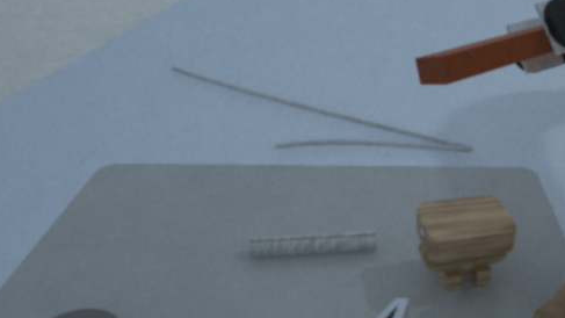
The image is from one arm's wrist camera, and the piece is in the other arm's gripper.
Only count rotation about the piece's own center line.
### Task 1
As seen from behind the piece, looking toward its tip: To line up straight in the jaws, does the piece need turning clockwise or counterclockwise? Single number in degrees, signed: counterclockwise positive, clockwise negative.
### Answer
-21.8
